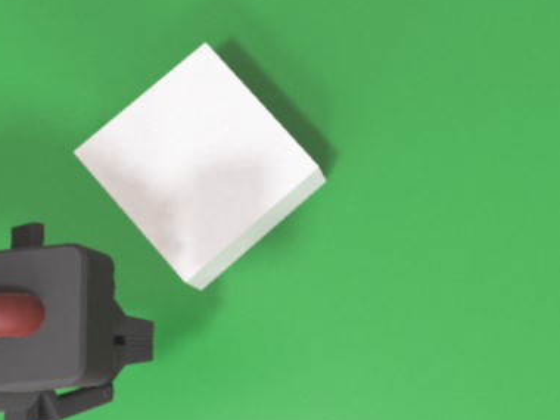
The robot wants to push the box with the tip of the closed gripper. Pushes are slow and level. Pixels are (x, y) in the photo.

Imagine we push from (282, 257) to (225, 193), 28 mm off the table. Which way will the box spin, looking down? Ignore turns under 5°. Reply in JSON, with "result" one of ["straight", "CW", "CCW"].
{"result": "straight"}
